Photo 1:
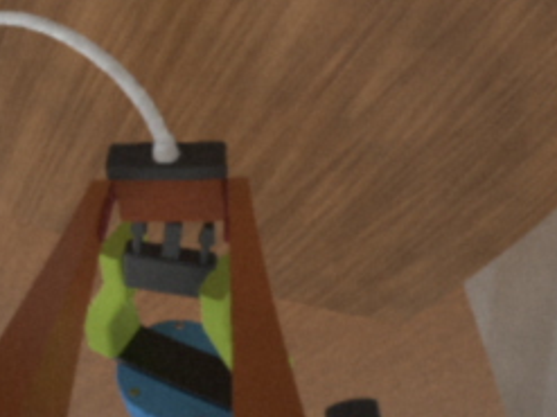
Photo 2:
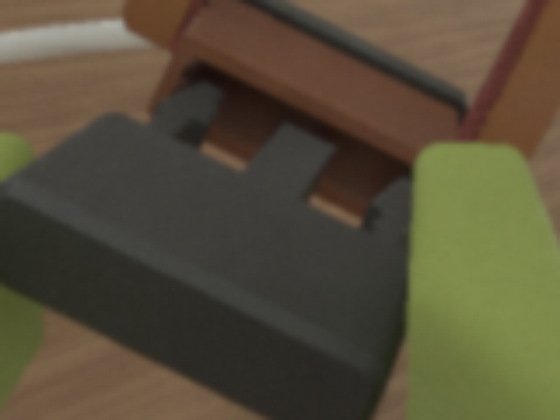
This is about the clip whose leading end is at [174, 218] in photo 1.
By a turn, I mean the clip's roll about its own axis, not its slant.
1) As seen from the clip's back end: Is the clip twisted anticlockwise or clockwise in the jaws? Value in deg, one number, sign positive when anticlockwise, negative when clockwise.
-22
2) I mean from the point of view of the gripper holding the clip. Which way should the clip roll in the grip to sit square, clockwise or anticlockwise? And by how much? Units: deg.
22 deg anticlockwise
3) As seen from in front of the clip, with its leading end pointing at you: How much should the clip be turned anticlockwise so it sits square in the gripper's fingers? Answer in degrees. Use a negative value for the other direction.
-22
